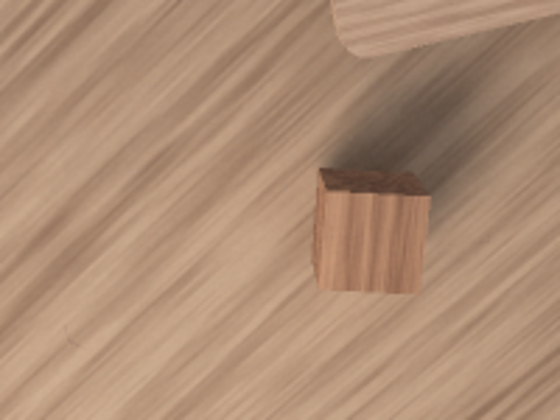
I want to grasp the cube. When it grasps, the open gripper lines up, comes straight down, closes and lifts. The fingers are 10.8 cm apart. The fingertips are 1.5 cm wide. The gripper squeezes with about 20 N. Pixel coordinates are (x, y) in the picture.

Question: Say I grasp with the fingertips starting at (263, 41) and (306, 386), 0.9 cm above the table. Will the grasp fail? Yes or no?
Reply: Yes
